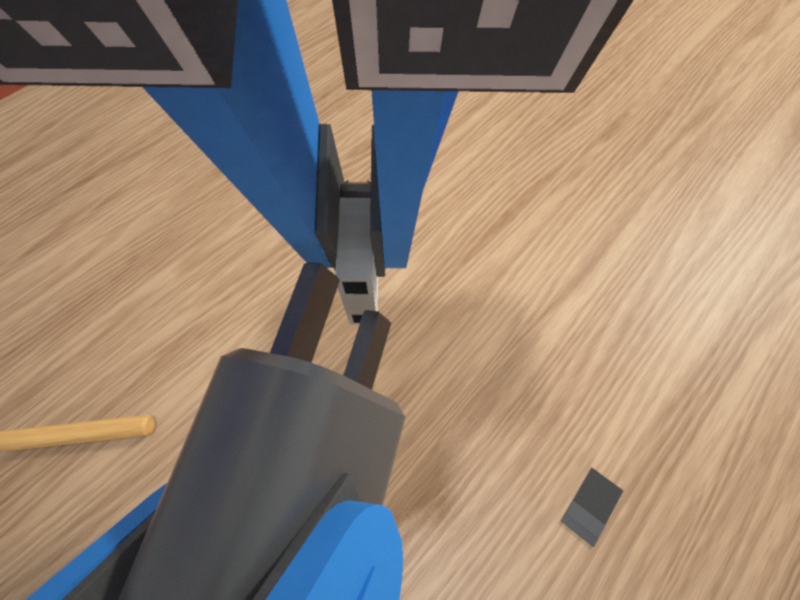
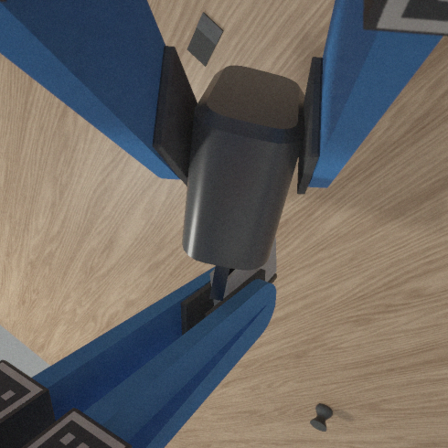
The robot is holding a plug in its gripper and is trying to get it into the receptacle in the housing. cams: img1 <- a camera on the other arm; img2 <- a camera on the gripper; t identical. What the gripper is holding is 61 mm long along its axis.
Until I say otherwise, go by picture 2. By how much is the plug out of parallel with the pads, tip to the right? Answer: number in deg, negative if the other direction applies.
-10
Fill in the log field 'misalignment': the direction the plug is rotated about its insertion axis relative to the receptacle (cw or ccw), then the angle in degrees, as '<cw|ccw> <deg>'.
ccw 27
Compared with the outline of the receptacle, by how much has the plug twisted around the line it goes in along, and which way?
Anticlockwise, 27°.
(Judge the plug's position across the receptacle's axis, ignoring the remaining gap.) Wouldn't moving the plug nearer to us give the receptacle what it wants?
No
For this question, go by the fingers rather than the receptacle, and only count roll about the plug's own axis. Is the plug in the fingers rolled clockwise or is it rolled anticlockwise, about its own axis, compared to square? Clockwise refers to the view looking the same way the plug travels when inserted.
clockwise
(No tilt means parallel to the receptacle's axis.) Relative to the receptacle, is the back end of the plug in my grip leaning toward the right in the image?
Yes
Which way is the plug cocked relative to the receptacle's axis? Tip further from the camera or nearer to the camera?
further
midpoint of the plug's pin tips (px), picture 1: [353, 294]
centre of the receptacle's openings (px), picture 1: [359, 305]
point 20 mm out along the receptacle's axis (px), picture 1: [356, 391]
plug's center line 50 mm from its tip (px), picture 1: [263, 566]
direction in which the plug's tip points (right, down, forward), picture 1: [0.26, -0.91, 0.32]
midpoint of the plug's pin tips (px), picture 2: [224, 267]
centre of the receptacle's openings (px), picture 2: [245, 251]
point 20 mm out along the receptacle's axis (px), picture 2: [241, 203]
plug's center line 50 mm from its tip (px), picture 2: [250, 133]
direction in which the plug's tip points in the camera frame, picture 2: [-0.24, 0.77, 0.59]
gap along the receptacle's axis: 2.0 mm
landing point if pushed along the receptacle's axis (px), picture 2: [224, 271]
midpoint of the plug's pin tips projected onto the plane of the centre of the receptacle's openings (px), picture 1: [354, 285]
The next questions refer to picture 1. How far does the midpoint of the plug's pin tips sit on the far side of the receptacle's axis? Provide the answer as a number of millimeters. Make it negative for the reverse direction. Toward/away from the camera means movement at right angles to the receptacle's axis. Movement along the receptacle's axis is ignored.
-12.4
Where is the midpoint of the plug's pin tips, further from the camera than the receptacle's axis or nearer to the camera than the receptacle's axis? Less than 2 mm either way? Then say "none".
nearer
